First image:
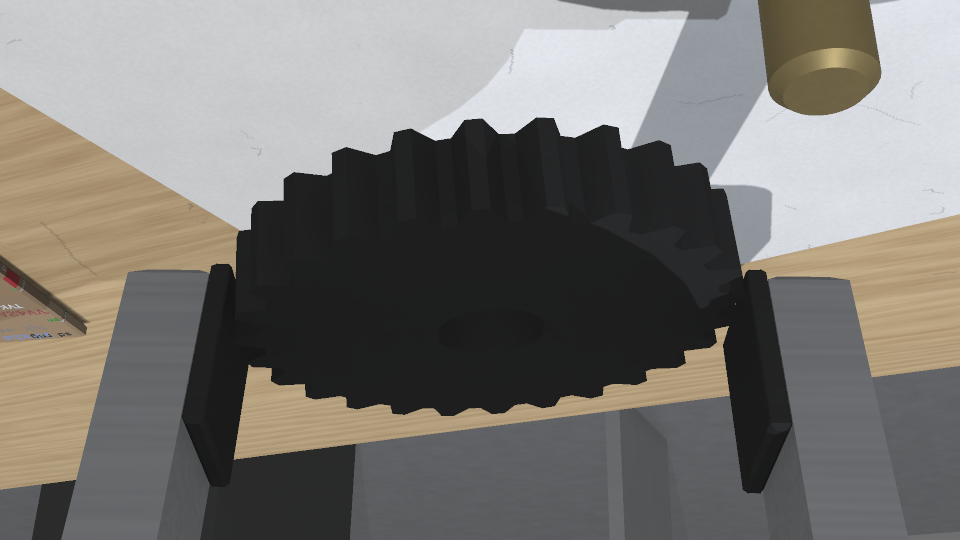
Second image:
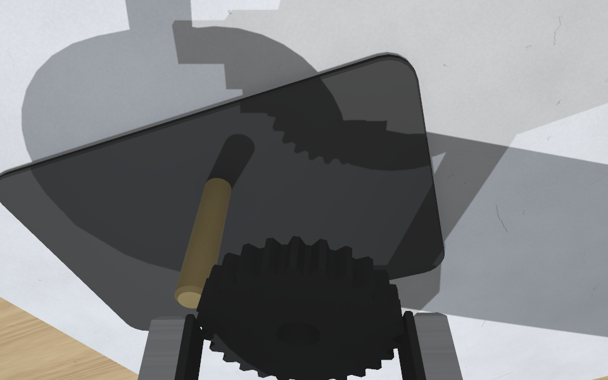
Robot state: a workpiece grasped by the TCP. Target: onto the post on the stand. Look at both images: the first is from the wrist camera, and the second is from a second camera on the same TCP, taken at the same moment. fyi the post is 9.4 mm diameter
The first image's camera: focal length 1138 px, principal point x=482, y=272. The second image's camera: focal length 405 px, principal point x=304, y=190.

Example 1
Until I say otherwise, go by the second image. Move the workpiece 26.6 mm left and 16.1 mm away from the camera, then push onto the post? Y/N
No. Tilt the workpiece's tail end 5 degrees right, pivoting on its leading end. Then make that move, and slide it straight on.
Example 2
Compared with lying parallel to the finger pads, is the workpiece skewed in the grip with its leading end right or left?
right
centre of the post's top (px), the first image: x=825, y=92
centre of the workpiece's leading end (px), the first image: x=484, y=255
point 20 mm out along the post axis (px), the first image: x=856, y=306
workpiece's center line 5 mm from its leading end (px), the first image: x=489, y=305
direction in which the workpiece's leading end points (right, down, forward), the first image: [-0.08, -0.90, 0.44]
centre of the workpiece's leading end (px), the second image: x=301, y=304
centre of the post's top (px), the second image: x=191, y=300
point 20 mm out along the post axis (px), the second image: x=173, y=374
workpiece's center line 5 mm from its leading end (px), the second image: x=299, y=324
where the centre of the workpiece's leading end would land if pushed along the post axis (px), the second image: x=300, y=270
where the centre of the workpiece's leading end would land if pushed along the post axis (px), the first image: x=486, y=159
